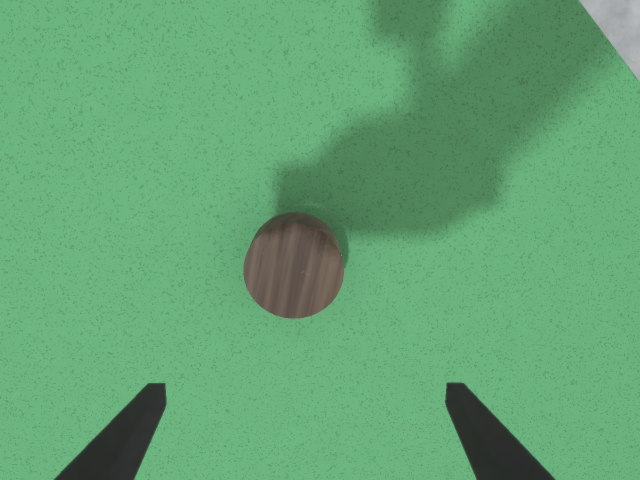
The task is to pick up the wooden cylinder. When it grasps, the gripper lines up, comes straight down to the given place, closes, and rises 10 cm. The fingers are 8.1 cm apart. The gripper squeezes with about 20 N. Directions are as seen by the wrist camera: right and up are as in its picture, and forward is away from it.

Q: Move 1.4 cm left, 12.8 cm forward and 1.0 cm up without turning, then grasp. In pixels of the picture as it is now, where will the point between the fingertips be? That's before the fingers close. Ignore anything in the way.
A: [287, 301]

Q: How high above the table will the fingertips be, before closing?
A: 3.3 cm

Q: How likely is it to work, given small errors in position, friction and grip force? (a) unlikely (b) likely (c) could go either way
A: a

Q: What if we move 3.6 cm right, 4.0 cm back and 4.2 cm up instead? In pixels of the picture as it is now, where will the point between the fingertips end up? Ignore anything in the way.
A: [478, 251]

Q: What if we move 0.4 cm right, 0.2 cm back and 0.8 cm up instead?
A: [321, 366]

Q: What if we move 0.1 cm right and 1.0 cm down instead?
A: [309, 428]

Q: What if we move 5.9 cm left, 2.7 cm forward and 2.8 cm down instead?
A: [138, 449]

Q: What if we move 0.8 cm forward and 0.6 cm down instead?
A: [307, 403]

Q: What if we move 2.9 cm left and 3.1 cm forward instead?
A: [228, 364]

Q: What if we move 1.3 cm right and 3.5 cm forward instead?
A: [344, 361]
